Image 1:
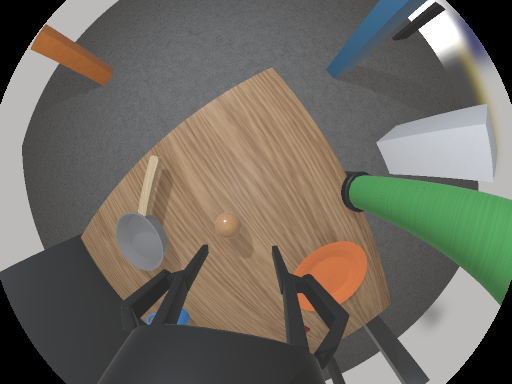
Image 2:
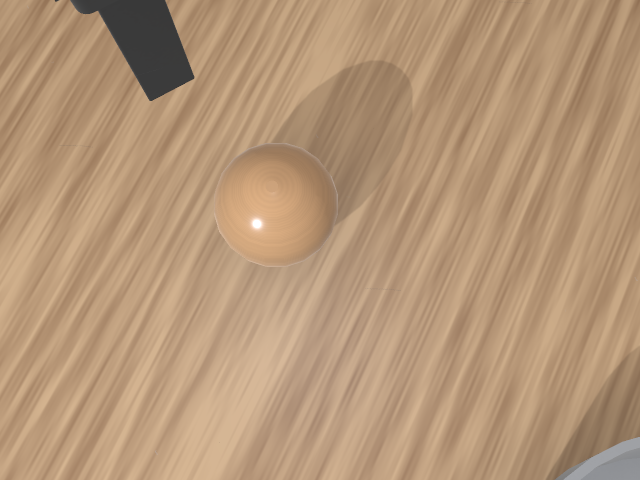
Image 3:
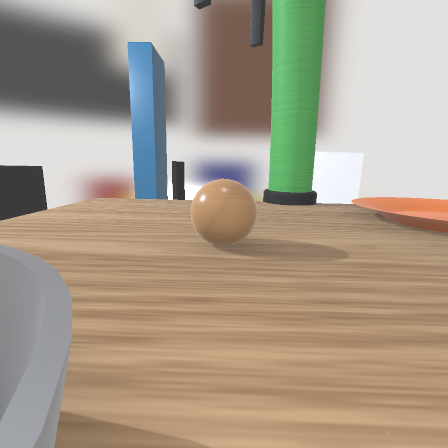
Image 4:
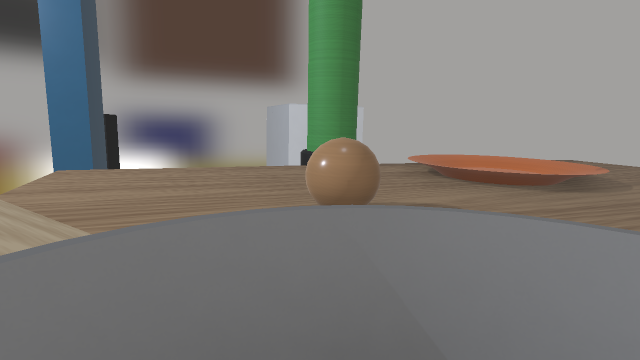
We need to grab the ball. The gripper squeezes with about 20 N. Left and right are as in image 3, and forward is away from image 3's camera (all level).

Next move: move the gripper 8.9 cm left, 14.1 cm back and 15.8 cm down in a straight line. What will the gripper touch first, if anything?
The pan
